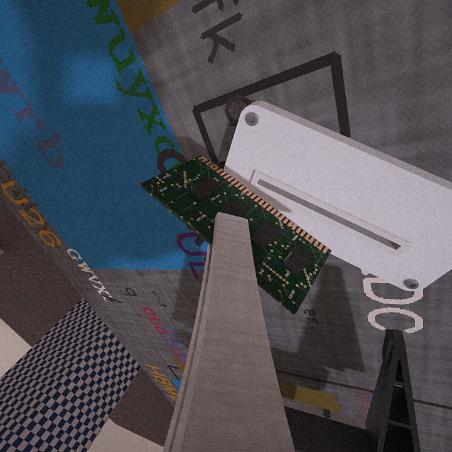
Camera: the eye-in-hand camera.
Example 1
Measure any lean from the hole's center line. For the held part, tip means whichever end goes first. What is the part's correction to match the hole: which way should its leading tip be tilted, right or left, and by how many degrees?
Left, 13 degrees
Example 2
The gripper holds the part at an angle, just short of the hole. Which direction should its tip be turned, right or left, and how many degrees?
Left, 13 degrees
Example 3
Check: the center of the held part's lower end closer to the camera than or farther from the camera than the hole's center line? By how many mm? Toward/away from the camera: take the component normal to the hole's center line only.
5.9 mm closer
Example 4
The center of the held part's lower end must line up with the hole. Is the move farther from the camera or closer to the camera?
farther
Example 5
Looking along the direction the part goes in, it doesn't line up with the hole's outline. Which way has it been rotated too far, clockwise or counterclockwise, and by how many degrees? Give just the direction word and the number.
clockwise 4
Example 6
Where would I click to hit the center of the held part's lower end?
[261, 200]
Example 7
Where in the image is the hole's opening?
[325, 213]
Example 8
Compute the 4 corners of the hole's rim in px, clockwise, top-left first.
[258, 178], [400, 245], [396, 250], [256, 183]
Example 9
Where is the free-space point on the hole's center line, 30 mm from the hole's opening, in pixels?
[317, 257]
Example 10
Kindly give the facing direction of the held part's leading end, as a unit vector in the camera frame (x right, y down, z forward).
[0.58, -0.48, 0.66]
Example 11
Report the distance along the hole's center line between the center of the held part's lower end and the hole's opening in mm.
15.5 mm
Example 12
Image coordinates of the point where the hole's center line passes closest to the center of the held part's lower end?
[321, 233]
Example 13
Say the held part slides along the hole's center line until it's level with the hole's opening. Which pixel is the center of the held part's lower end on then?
[271, 183]
